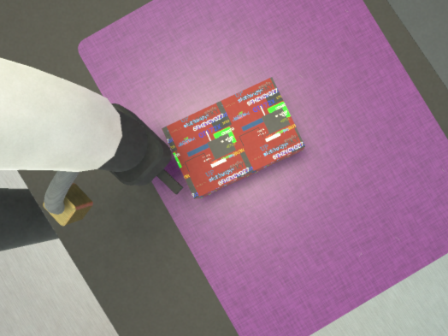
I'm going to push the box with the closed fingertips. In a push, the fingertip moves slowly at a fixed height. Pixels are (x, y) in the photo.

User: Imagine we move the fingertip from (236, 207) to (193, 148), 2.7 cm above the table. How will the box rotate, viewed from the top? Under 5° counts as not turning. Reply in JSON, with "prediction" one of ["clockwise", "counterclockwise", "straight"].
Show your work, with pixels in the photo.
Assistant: In the photo, it goes mostly up.
The center of mass is at (235, 139).
The push's line passes left of the center of mass.
Pushing up, left of the center of mass, turns it clockwise.
Answer: {"prediction": "clockwise"}
